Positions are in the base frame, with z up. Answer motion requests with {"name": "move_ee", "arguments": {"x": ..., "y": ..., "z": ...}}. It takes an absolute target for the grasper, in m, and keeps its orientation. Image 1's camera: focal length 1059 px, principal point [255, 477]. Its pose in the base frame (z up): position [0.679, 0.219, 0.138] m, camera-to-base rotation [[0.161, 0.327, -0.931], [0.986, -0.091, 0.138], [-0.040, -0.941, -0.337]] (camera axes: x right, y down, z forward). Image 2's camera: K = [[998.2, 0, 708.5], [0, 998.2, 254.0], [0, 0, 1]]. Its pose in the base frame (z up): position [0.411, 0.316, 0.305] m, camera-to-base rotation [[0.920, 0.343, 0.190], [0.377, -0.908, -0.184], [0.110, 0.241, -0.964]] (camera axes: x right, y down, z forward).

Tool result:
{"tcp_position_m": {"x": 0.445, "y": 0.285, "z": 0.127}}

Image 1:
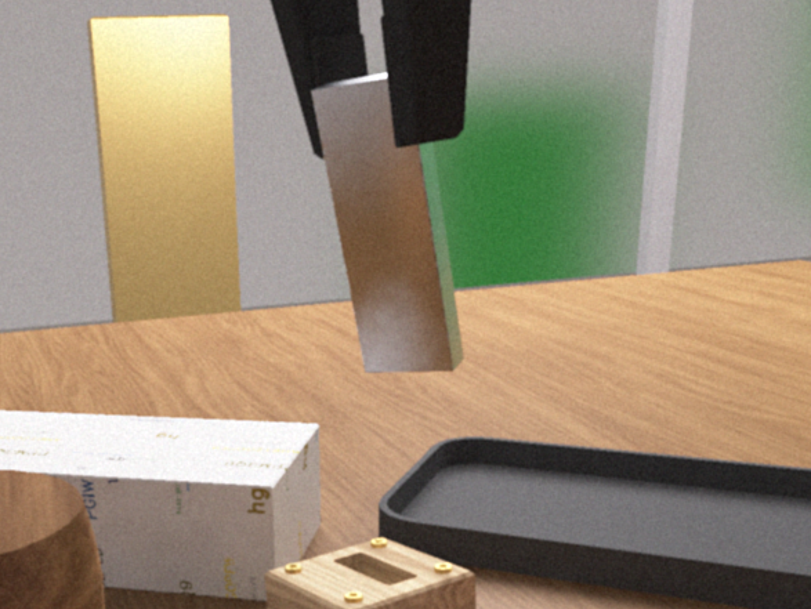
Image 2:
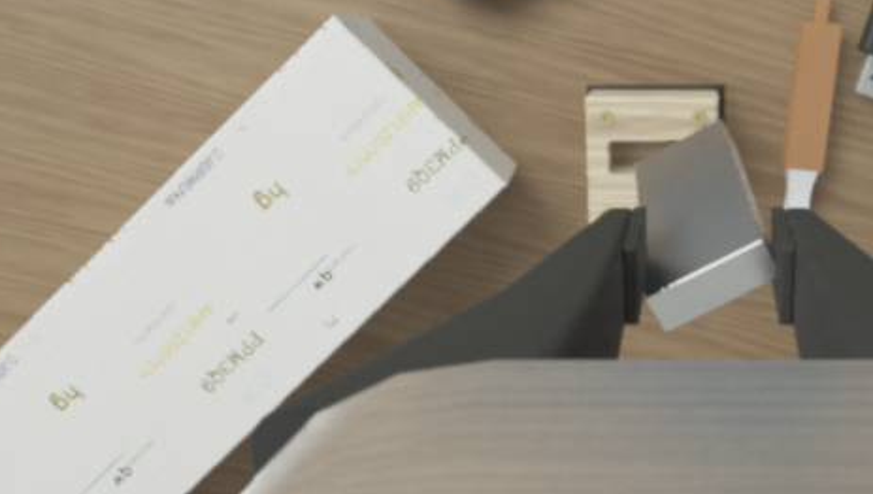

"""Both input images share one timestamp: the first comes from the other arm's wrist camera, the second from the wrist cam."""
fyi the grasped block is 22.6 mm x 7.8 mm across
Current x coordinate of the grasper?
0.445
